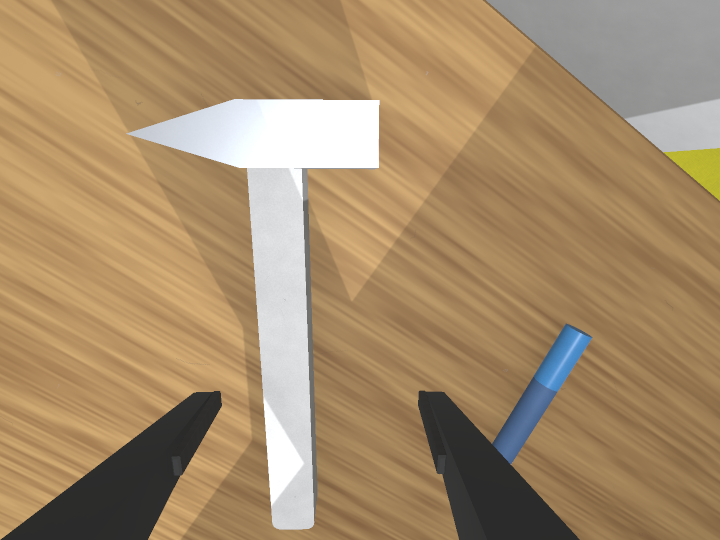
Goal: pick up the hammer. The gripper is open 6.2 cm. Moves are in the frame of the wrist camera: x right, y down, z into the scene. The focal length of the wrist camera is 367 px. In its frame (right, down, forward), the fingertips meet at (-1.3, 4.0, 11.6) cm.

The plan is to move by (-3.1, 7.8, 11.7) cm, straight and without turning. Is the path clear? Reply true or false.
true

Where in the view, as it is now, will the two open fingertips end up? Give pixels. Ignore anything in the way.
(242, 456) and (340, 456)
